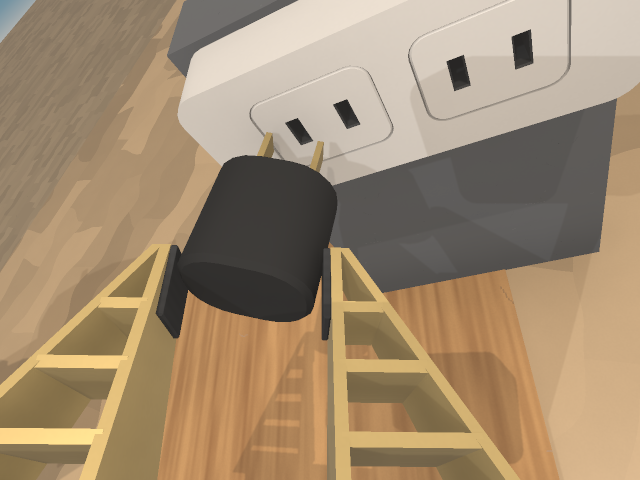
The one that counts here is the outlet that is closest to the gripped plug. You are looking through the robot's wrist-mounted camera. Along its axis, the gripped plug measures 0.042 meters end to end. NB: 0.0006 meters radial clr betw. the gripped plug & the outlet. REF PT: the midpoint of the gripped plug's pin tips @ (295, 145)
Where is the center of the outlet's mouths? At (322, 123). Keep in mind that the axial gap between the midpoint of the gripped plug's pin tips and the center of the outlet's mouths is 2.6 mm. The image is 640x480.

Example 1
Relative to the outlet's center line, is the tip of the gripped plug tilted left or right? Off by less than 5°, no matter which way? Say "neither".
Right

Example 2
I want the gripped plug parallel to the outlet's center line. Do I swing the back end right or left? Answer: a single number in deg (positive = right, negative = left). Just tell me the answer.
+11.8

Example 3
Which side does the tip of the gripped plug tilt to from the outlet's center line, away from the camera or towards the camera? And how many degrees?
Away, 1.1°

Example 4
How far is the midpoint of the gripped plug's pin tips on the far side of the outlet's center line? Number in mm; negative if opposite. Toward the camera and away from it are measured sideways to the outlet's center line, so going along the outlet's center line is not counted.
+4.9

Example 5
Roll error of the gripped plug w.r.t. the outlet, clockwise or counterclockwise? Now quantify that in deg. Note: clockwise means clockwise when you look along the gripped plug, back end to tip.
Clockwise, 27.6°

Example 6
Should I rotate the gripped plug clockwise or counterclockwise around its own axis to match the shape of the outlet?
Counterclockwise

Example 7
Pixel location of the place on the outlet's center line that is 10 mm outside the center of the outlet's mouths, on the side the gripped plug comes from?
(322, 154)

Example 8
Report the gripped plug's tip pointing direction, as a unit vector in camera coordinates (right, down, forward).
[0.21, -0.81, 0.55]

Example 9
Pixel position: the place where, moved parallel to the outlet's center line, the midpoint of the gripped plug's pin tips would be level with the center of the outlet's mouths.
(295, 137)
